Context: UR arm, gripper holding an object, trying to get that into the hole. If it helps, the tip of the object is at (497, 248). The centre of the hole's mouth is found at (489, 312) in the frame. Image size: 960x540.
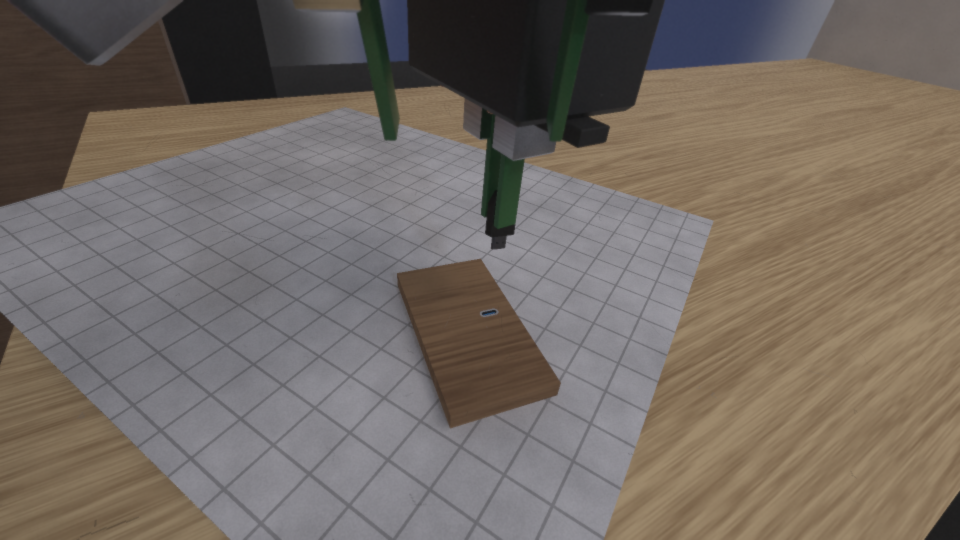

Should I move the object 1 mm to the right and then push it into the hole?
No. That move goes the wrong way. Swing the object's back end 16.1 degrees toward the viewer, pivoting on its bottom. Roll it 11.0 degrees clockwise, as seen from its back end. Move the object 1 mm to the left. Then slide it straight in.
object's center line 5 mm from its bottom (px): (499, 238)
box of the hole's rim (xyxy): [481, 310, 496, 315]
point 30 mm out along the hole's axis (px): (494, 269)
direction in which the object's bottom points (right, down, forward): [-0.10, 0.93, 0.36]
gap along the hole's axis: 43 mm
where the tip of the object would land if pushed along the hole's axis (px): (490, 312)
